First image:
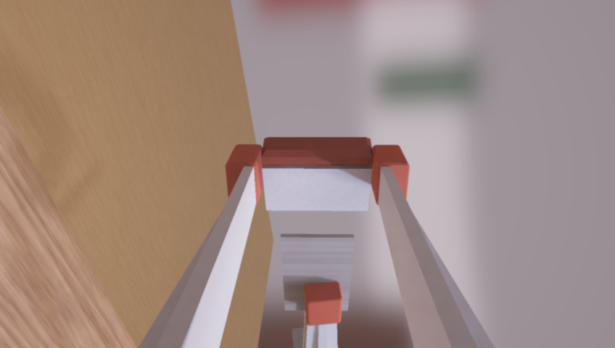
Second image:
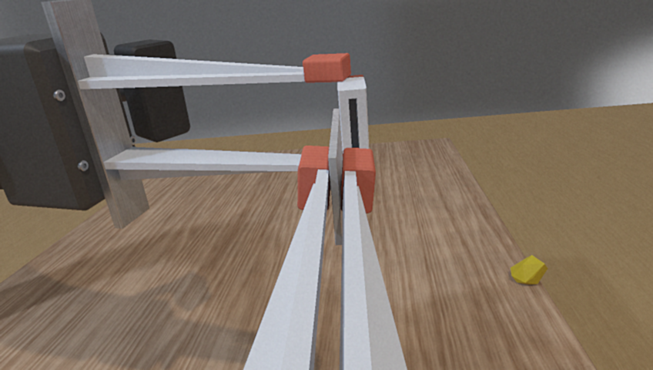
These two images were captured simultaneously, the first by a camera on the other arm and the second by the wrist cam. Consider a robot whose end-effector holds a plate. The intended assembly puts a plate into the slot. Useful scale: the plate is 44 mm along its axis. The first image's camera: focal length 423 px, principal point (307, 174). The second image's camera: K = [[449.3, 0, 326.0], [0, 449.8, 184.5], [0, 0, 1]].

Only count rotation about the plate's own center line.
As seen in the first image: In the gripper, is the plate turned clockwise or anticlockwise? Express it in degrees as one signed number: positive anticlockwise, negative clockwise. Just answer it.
-6
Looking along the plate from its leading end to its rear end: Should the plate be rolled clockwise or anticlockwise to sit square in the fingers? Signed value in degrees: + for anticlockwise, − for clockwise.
+6
